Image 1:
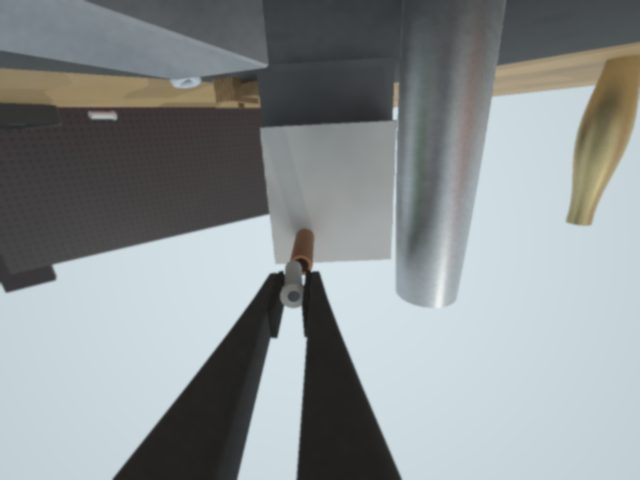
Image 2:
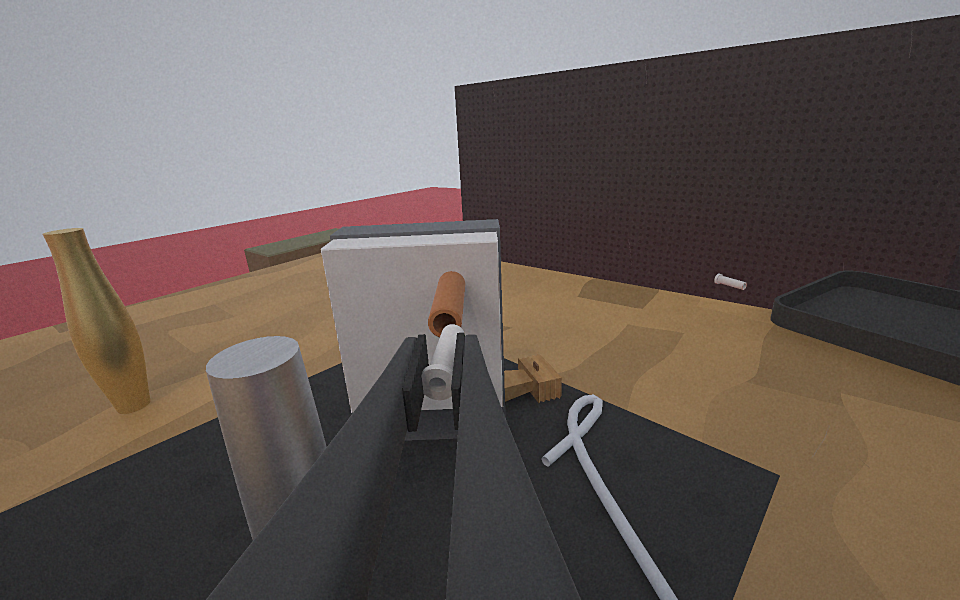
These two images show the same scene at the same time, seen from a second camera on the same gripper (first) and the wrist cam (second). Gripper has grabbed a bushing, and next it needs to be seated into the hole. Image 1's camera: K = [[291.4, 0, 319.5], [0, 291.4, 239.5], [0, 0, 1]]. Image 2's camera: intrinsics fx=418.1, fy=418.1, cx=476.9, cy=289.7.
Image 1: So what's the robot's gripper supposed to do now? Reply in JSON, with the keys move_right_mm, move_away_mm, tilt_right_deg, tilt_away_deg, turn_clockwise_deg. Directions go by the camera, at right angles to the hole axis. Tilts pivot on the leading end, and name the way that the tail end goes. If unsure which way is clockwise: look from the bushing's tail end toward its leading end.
{"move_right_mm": 3.0, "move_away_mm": 0.6, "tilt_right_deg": -5, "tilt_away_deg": 4, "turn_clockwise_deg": 0}
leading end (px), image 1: (293, 268)
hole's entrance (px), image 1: (300, 265)
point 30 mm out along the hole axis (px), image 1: (295, 303)
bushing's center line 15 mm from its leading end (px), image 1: (293, 284)
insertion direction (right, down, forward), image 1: [0.00, -0.35, 0.93]
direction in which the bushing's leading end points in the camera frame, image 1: [-0.10, -0.31, 0.95]
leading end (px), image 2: (453, 334)
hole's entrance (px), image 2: (444, 323)
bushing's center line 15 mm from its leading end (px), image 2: (444, 363)
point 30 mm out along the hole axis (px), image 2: (434, 378)
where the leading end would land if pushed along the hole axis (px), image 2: (454, 327)
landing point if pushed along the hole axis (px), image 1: (294, 263)
